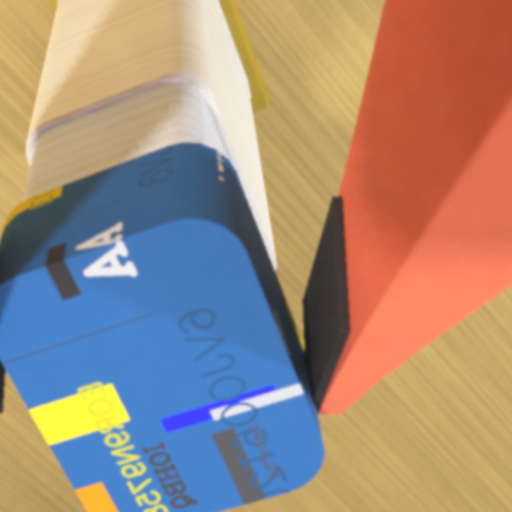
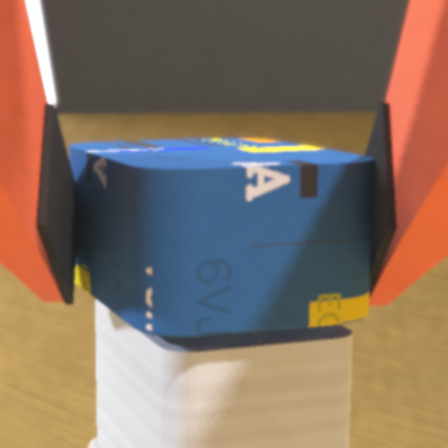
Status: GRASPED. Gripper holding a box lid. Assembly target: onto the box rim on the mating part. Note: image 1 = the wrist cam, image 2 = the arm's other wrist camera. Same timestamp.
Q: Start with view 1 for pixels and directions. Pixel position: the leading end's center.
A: (159, 302)
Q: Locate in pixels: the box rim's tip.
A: (153, 291)
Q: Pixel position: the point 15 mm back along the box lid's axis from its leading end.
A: (159, 368)
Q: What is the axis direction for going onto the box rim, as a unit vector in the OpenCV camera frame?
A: [0.06, -0.59, 0.81]
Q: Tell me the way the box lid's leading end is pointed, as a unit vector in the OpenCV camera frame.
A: [0.06, -0.59, 0.81]
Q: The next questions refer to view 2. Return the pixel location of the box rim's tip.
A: (215, 312)
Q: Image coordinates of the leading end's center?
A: (209, 295)
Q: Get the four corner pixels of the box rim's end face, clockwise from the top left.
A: (89, 292), (249, 280), (364, 336), (169, 354)
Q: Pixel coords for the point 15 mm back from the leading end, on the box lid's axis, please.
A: (210, 186)
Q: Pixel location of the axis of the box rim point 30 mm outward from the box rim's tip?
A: (216, 92)
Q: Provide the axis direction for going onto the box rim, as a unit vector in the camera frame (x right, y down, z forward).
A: [0.00, 0.98, 0.20]
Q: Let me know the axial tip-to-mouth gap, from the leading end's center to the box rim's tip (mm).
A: 2.3 mm
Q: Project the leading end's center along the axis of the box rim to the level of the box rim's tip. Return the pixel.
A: (209, 311)
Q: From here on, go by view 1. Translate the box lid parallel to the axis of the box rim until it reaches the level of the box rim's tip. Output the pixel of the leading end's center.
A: (159, 293)
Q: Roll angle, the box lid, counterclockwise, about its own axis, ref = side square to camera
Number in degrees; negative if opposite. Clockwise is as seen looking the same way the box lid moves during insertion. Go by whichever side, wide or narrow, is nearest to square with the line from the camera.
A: +21
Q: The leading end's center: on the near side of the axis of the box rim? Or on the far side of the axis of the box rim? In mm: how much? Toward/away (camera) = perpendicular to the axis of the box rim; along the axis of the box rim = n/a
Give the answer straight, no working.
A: far side, 0.3 mm
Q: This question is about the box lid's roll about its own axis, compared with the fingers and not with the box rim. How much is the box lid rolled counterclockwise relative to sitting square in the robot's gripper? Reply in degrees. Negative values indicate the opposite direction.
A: +22
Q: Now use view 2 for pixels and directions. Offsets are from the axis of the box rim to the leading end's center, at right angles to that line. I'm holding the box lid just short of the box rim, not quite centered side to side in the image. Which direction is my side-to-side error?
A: Leftward.
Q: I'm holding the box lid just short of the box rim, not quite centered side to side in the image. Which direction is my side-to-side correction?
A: Rightward.
